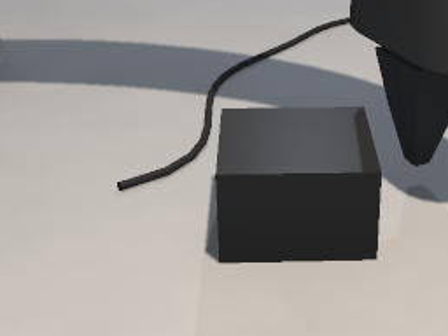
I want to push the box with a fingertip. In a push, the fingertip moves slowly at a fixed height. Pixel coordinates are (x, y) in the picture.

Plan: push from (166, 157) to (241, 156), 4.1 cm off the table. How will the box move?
It slides along with almost no turn.
